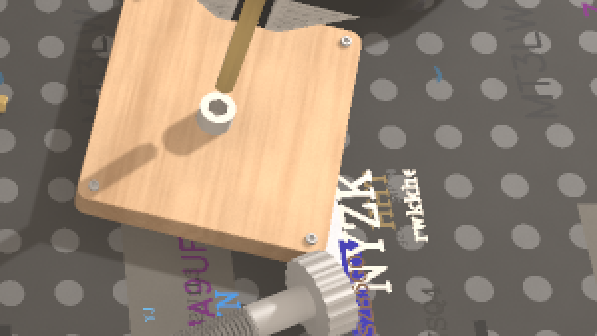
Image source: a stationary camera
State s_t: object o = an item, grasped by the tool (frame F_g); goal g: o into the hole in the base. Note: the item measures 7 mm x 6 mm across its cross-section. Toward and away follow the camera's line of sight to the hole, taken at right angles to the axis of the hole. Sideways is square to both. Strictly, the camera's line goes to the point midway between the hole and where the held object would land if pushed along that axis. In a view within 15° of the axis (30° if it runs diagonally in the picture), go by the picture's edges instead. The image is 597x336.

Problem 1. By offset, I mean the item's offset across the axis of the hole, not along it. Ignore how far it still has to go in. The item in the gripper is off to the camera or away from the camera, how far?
Away from the camera, 4.0 mm.
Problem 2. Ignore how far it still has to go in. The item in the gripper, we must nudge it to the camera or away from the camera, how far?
To the camera, 4.0 mm.
